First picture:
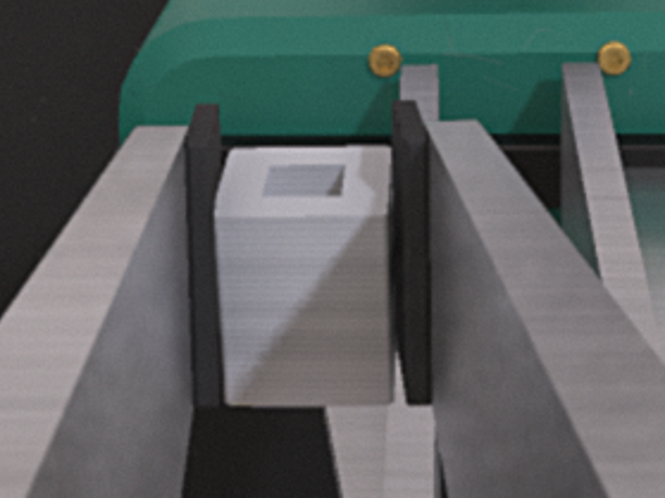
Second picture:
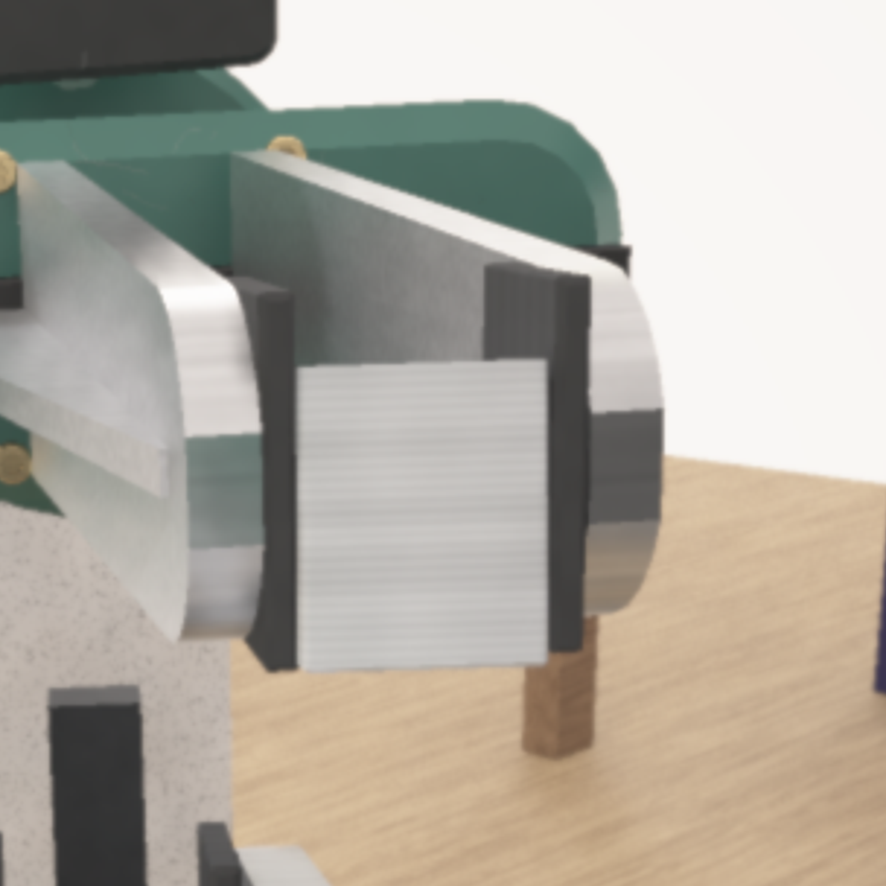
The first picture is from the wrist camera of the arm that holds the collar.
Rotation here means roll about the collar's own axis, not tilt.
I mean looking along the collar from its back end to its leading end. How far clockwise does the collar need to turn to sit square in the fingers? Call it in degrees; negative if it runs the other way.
-5

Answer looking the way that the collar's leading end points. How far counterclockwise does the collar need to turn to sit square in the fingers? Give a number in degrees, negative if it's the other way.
5
